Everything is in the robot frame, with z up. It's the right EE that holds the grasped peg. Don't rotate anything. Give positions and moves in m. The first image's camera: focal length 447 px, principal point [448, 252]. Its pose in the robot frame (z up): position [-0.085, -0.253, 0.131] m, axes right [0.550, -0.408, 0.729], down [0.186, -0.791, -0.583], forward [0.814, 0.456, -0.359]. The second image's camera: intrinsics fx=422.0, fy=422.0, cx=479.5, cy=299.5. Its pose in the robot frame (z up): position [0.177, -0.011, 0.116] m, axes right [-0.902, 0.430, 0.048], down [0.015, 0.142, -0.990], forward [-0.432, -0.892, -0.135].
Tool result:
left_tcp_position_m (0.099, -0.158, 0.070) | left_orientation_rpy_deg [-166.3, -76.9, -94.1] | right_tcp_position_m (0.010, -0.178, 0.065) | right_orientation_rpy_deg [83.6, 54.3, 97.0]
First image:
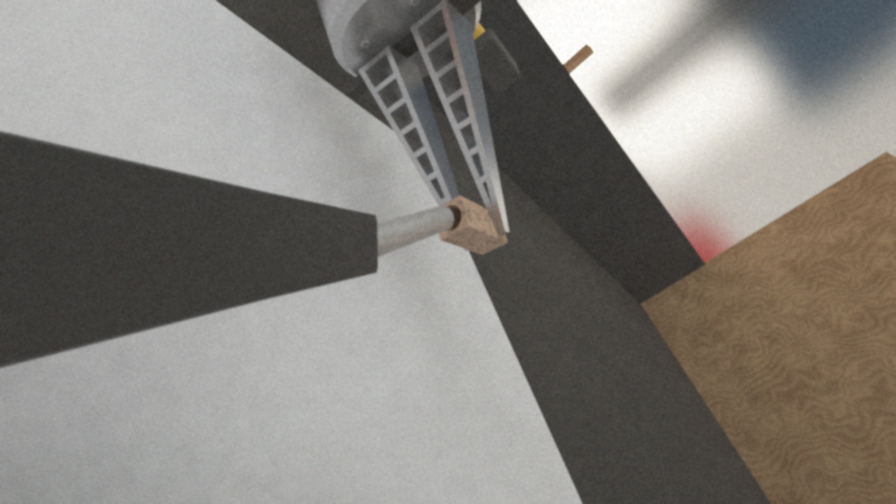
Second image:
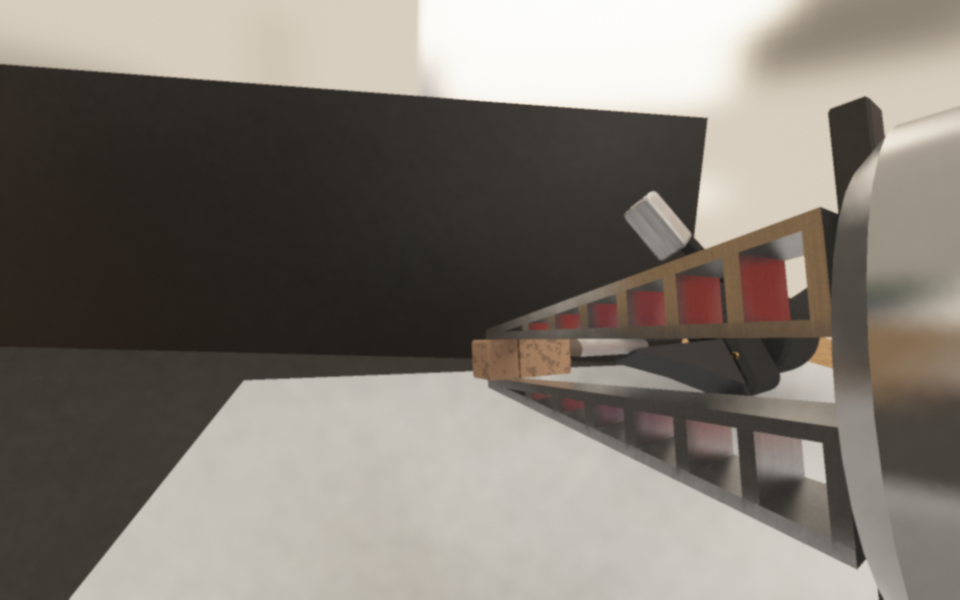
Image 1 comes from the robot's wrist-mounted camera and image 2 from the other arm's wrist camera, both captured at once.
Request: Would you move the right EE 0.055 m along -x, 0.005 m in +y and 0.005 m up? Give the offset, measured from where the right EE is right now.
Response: (-0.055, 0.005, 0.005)
